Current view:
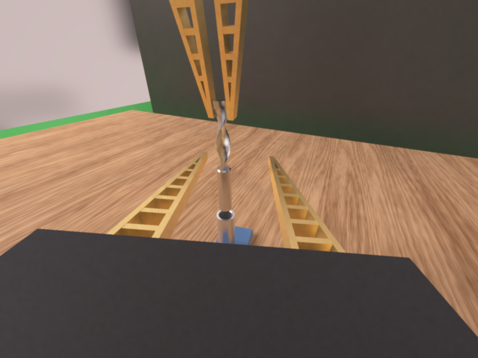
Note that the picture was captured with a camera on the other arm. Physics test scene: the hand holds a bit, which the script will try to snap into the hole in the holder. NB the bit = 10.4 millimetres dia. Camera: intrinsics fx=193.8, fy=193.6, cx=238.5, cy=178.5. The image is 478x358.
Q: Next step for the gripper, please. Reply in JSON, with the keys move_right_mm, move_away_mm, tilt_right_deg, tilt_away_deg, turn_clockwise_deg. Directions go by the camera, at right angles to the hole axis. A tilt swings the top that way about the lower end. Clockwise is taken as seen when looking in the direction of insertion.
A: {"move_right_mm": -0.1, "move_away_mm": -0.1, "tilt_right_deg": 0, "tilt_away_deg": 0, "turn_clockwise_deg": 0}
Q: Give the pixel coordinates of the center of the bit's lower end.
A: [225, 208]
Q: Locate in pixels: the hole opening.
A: [225, 214]
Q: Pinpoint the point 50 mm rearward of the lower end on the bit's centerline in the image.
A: [223, 151]
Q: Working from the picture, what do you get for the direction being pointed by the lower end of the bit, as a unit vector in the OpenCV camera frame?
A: [0.00, 0.86, 0.51]
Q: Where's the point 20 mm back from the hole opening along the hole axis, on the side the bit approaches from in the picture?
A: [225, 195]
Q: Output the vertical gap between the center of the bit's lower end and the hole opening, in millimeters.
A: 6.6 mm
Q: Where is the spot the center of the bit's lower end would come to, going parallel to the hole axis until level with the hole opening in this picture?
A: [225, 214]
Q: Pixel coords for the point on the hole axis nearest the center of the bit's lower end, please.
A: [225, 208]
